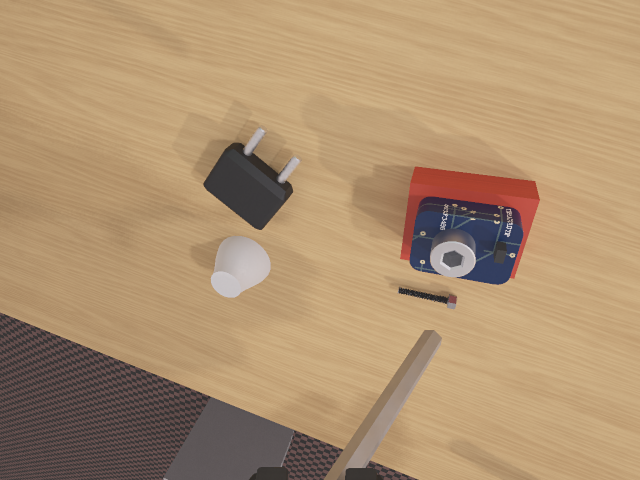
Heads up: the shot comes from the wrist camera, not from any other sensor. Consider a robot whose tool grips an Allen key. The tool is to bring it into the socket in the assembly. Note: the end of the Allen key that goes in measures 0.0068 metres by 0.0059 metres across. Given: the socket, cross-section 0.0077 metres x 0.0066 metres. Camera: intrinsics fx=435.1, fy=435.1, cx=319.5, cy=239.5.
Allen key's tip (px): [433, 336]
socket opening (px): [452, 260]
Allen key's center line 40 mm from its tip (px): [370, 434]
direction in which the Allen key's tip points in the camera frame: [0.58, -0.48, 0.66]
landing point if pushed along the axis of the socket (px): [439, 279]
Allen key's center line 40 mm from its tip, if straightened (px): [420, 452]
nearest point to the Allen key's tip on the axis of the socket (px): [447, 317]
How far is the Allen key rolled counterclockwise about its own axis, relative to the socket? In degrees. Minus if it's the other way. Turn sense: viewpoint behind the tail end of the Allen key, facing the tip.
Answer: 0
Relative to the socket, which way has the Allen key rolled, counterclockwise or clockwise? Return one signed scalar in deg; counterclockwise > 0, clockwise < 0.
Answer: 0
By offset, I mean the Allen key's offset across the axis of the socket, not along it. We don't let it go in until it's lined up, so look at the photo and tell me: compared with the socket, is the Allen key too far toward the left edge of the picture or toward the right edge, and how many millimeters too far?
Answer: Toward the left edge, 3.8 mm
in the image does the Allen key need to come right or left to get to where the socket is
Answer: right
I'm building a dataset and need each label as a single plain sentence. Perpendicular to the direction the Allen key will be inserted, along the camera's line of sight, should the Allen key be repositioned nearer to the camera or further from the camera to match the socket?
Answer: It should be repositioned nearer to the camera.
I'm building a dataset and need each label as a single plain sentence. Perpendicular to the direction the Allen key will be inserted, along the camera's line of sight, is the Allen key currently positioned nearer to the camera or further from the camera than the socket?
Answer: It is positioned further from the camera.
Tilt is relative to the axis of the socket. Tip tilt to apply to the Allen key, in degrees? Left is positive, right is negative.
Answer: +19°
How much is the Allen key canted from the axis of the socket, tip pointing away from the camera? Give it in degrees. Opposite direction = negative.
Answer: -1
